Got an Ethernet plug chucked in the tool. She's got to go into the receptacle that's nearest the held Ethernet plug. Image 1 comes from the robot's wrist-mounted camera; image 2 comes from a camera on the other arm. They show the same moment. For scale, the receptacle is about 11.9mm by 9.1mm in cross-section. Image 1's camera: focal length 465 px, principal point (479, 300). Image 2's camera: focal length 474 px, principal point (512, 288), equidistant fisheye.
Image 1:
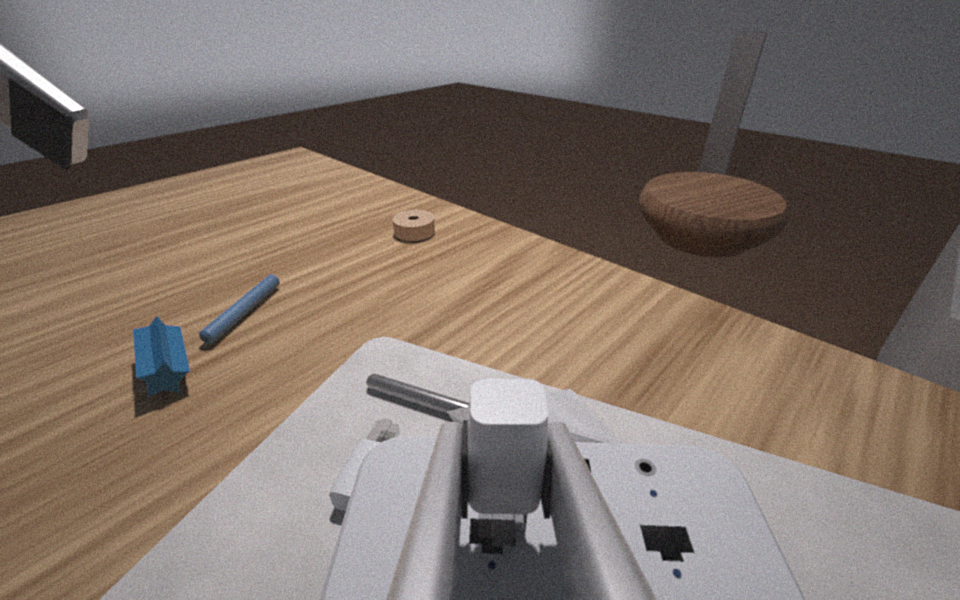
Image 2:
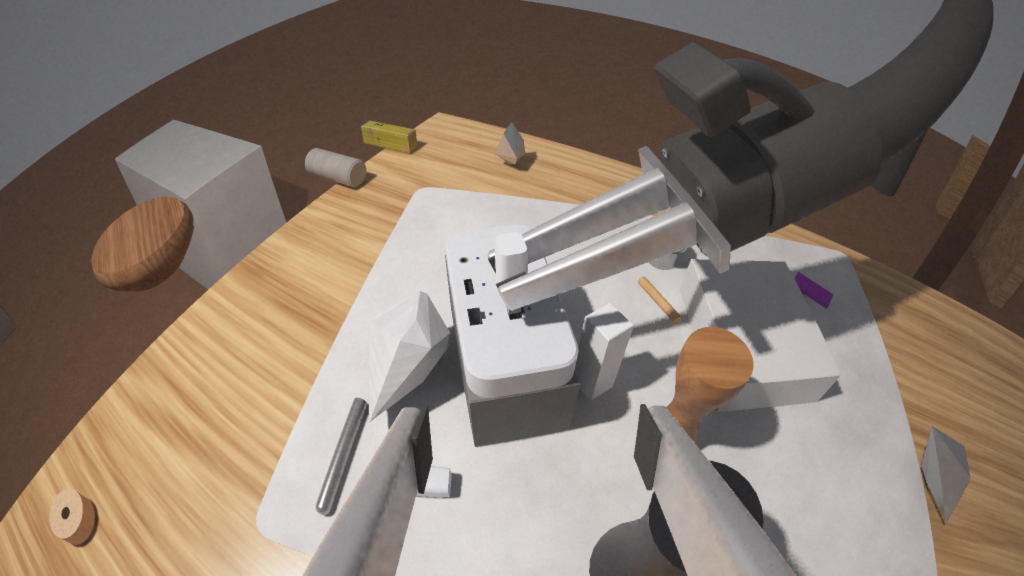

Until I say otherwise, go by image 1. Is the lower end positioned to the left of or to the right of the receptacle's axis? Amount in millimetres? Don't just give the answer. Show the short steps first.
Lower end at (501, 525), receptacle at (492, 531)
Gap along the axis ≈ 2.0 mm
Pushed straight in, it lands at (501, 530)
Its miss has a component of 8.4 px to the right
Scale that way ≈ 3.9 px/mm
Offset = 8.4 / 3.9 = 2.2 mm
=> 2.2 mm right

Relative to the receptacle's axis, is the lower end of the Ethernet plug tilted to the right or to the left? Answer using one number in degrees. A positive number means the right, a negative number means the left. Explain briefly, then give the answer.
Lower end at (501, 525)
30 mm back along its center line: (505, 446)
If it were straight, that would be at (504, 449)
The difference has a component of 1.1 px to the right
At about 4.57 px/mm, that's 1.1 / 4.57 = 0.2 mm
Its upper end leans asin(0.2 / 30) = 0° that way
=> 0

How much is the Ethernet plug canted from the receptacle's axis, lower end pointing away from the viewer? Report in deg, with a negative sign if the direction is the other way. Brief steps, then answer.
If it were straight, the Ethernet plug would be seen about 30° from end-on
It's seen about 32° from end-on
Its upper end leans 32 - 30 = 2° away from the viewer, so its lower end points toward the viewer
=> -2
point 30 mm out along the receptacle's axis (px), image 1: (494, 456)
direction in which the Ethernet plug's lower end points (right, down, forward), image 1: [-0.01, 0.84, 0.53]
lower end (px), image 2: (512, 305)
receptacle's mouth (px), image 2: (513, 310)
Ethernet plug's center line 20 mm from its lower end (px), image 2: (511, 279)
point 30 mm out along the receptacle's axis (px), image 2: (515, 270)
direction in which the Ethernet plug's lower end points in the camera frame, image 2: [0.01, 0.69, 0.73]
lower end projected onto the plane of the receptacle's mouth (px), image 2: (512, 307)
